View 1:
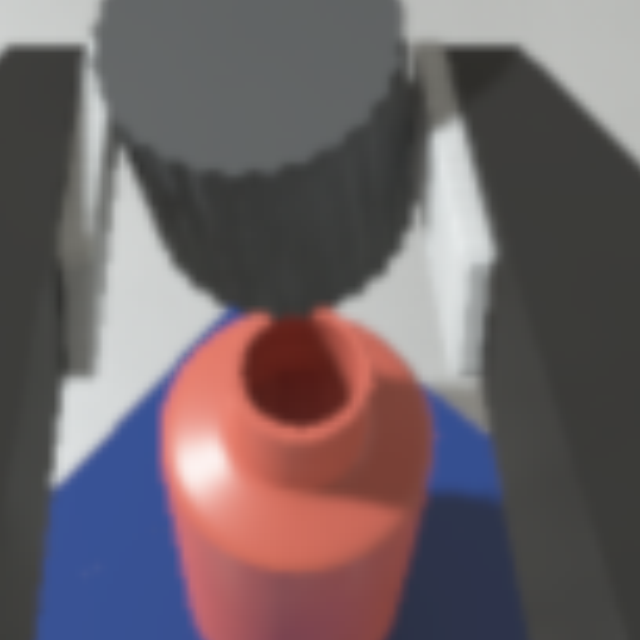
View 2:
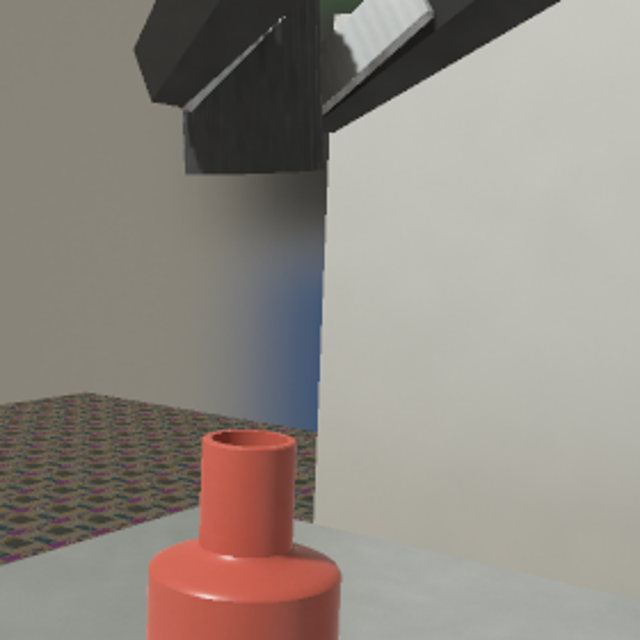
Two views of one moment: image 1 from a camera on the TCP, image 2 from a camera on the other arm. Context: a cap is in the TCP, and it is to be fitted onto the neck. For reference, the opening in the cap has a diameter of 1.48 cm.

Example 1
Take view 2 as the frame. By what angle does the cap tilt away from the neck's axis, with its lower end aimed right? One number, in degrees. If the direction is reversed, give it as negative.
4
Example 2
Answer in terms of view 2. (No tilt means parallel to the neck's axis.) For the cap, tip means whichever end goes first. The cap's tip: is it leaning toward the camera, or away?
away
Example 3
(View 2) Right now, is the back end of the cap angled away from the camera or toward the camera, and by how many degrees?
Toward the camera, 4 degrees
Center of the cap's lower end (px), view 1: (285, 195)
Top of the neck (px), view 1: (299, 370)
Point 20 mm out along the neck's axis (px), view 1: (301, 289)
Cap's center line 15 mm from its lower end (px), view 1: (262, 101)
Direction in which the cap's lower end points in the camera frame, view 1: [0.10, 0.47, 0.88]
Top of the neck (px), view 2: (249, 438)
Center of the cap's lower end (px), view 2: (254, 171)
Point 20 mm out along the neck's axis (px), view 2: (254, 305)
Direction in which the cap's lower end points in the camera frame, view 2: [0.04, 0.99, 0.14]
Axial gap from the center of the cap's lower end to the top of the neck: 40 mm
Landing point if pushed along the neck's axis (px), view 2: (244, 440)
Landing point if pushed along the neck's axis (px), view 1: (284, 375)
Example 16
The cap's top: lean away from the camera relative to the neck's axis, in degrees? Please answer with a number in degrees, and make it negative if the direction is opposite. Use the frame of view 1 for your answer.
-1
